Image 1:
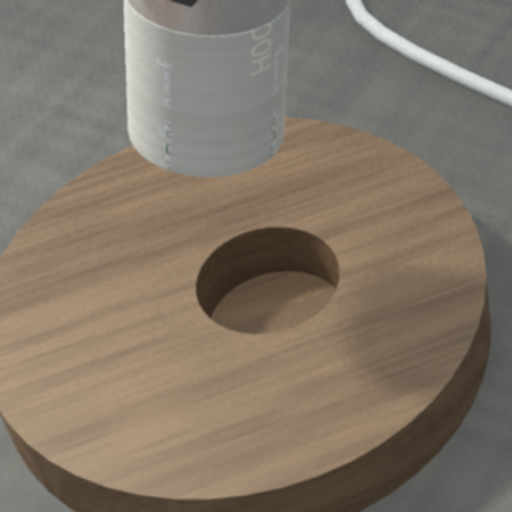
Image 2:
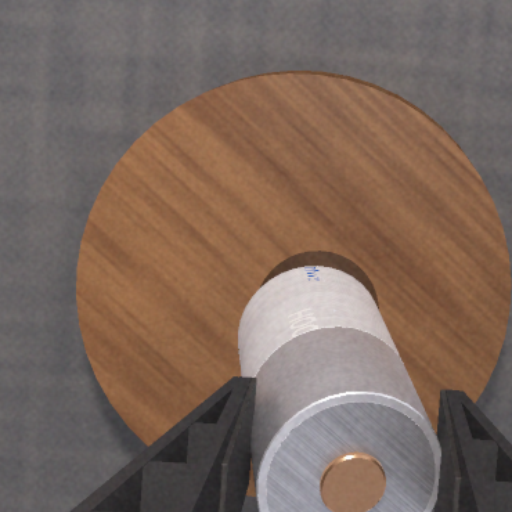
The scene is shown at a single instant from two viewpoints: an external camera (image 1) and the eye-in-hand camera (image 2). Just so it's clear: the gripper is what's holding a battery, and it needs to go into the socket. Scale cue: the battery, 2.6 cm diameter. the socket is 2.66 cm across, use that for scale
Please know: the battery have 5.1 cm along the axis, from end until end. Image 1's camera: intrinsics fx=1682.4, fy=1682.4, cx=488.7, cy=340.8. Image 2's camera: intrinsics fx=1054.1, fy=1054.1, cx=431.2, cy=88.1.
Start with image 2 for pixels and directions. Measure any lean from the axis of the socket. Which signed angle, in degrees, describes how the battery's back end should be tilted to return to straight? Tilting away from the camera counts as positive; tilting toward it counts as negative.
-5°
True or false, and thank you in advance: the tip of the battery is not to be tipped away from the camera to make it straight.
False
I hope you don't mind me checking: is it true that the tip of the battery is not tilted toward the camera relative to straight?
No
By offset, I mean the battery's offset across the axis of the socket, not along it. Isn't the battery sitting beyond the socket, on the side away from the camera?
No
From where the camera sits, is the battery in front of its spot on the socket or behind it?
in front
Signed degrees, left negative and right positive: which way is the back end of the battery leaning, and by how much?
+11°
